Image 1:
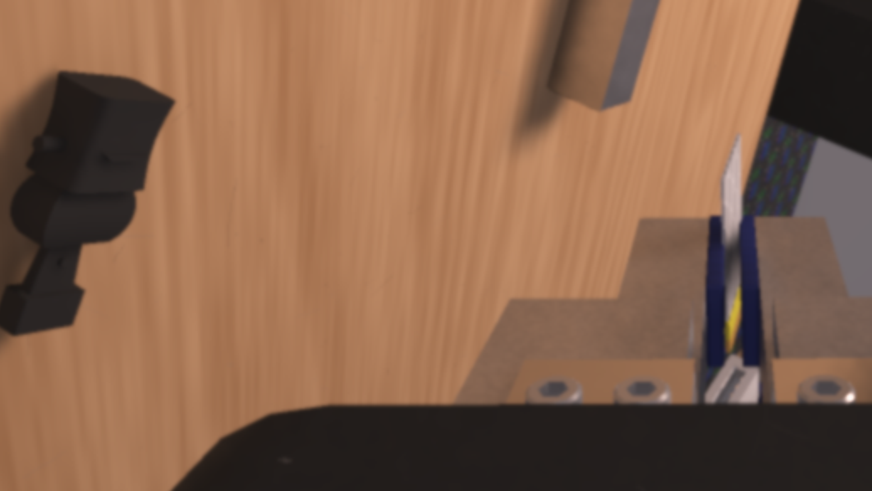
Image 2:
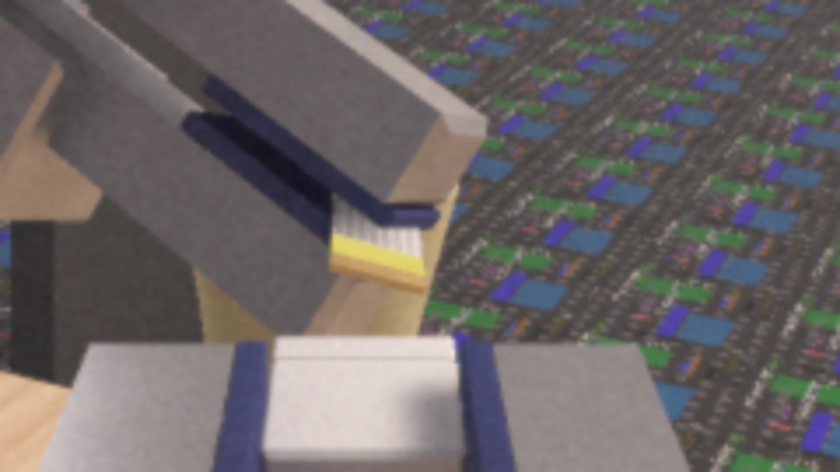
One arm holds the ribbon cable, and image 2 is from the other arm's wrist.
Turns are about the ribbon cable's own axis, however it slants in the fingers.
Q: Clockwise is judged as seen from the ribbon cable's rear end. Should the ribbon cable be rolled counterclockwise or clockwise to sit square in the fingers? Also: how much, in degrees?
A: counterclockwise, 15.0°
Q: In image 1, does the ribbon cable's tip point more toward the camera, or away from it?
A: away
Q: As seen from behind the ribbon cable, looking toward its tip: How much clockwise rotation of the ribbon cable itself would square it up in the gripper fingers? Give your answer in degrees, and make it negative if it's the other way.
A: -15.0
